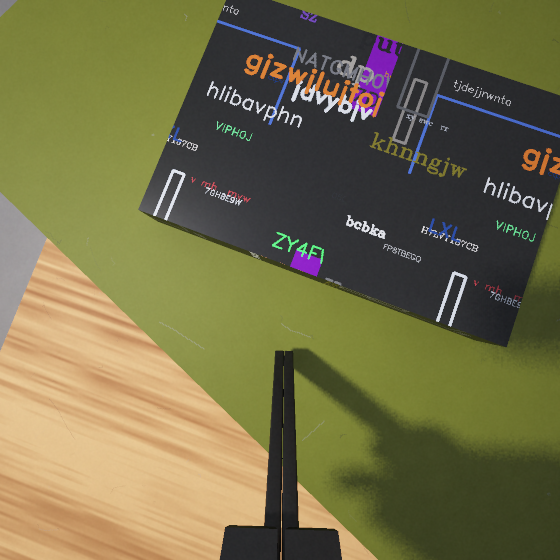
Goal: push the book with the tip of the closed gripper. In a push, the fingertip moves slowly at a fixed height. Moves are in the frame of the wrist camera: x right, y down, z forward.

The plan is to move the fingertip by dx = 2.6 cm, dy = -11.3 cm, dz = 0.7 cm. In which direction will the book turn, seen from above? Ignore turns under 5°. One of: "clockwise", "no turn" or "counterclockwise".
clockwise

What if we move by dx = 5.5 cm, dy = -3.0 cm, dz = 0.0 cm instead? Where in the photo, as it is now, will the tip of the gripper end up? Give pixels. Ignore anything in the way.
(376, 307)

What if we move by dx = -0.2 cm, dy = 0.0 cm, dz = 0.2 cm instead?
(280, 356)
